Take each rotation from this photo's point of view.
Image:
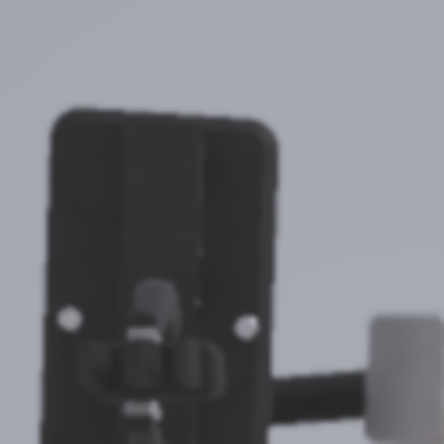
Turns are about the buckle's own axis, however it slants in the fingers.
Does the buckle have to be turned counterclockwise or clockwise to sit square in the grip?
Clockwise
